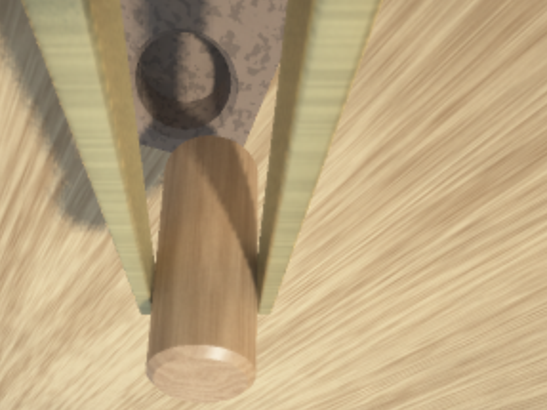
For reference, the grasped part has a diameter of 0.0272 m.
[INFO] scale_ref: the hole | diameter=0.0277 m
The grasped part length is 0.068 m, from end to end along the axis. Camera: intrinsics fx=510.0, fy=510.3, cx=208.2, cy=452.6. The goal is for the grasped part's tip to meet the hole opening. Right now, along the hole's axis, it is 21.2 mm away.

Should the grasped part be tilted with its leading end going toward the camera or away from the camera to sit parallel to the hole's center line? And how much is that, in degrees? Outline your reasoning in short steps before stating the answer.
Leading end at (211, 174)
50 mm back along its center line: (203, 319)
If it were straight, that would be at (211, 321)
The difference has a component of 1.8 px toward the camera
At about 2.23 px/mm, that's 1.8 / 2.23 = 0.8 mm
Its back end leans asin(0.8 / 50) = 1° that way, so its leading end points away from the camera
Answer: Toward, 1°
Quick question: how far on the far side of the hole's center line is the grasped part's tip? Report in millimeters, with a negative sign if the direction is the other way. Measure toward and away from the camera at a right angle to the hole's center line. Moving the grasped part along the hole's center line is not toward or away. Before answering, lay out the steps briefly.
Leading end at (211, 174), hole at (183, 89)
Gap along the axis ≈ 21.2 mm
Pushed straight in, it lands at (211, 120)
Its miss has a component of 29.8 px away from the camera
Scale that way ≈ 3.28 px/mm
Offset = 29.8 / 3.28 = 9.1 mm
Answer: 9.1
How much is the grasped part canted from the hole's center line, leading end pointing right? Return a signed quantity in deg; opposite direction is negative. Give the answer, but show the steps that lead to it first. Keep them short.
Leading end at (211, 174)
50 mm back along its center line: (203, 319)
If it were straight, that would be at (211, 321)
The difference has a component of 8.1 px left
At about 3.88 px/mm, that's 8.1 / 3.88 = 2.1 mm
Its back end leans asin(2.1 / 50) = 2° that way, so its leading end points right
Answer: 2
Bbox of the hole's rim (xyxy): [134, 37, 231, 133]
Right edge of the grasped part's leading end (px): (251, 176)
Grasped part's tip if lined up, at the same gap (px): (181, 145)
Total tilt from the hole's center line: 3°
